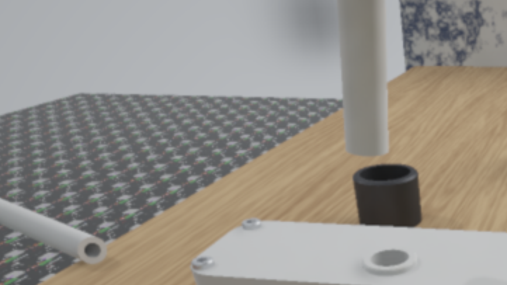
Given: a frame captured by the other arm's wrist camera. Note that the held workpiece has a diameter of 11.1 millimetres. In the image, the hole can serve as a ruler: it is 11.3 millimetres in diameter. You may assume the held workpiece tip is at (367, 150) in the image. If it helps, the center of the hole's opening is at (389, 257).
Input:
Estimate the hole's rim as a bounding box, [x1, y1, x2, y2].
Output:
[370, 249, 409, 266]
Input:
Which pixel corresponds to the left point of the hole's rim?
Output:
(370, 259)
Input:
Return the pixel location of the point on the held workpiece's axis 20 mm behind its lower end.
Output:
(363, 66)
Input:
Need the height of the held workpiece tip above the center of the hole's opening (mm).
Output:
29.8
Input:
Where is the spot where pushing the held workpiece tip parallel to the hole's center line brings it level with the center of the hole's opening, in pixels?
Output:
(380, 253)
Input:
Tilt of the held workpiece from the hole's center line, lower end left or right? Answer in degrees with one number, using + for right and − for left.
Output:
-6
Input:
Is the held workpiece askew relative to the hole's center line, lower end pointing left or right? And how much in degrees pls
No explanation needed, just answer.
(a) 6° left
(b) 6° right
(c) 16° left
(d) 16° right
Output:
a
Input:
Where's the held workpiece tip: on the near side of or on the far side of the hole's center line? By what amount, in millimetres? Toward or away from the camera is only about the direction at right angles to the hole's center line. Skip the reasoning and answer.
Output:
3.3 mm to the far side
